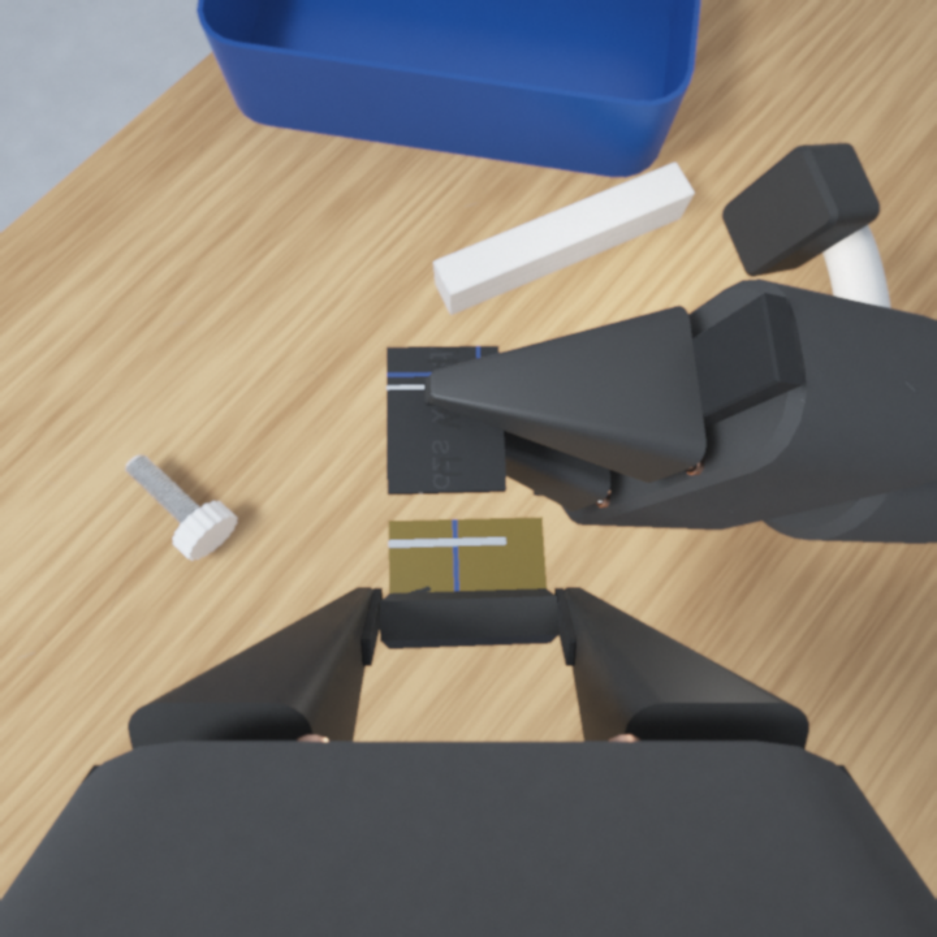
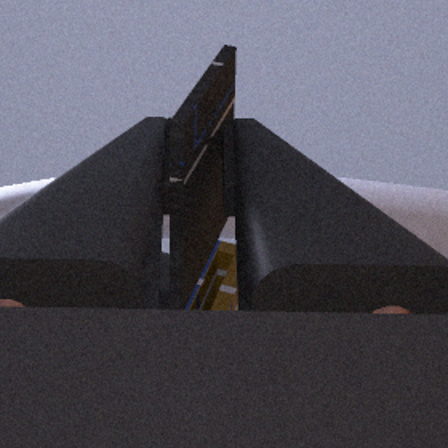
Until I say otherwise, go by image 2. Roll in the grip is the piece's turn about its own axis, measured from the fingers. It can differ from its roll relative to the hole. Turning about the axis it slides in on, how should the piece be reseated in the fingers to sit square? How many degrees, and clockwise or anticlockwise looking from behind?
19 degrees anticlockwise
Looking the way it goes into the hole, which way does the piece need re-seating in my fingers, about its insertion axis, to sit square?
Counterclockwise
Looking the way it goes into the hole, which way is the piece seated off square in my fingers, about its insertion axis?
Clockwise
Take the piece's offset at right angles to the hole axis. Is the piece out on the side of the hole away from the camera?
Yes
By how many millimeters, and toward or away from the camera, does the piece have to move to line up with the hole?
3.7 mm toward the camera.
